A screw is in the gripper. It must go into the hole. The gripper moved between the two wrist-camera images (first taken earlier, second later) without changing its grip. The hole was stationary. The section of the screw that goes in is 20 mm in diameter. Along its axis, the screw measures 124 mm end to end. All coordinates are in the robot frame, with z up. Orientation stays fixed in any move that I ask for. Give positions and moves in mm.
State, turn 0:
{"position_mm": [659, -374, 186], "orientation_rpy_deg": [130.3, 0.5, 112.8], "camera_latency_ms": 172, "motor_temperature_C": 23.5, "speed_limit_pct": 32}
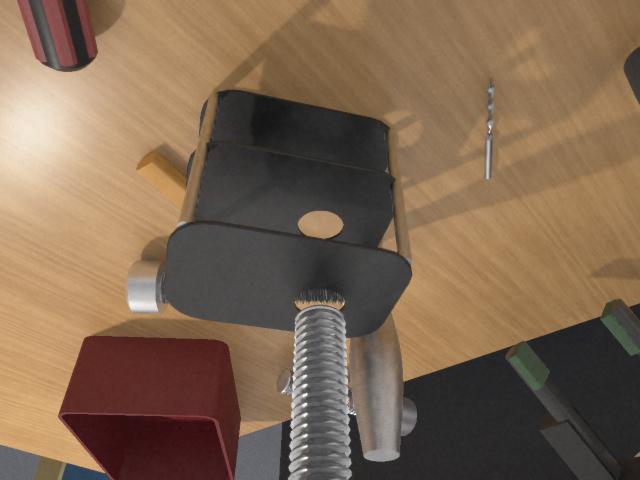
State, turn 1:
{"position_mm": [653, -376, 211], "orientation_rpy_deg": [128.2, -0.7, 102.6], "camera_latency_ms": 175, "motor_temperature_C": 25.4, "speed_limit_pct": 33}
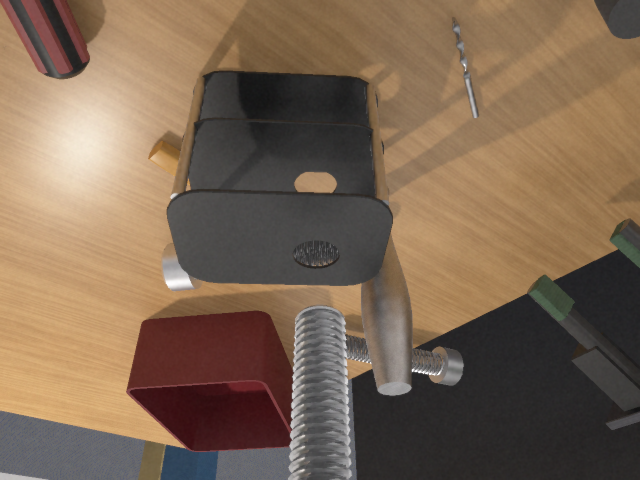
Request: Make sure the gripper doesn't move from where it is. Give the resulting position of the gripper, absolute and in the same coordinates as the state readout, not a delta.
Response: [653, -376, 211]
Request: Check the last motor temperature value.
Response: 25.4 C
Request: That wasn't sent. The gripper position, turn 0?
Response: [659, -374, 186]
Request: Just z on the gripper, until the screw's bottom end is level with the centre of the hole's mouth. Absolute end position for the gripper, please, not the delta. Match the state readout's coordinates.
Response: [653, -376, 180]
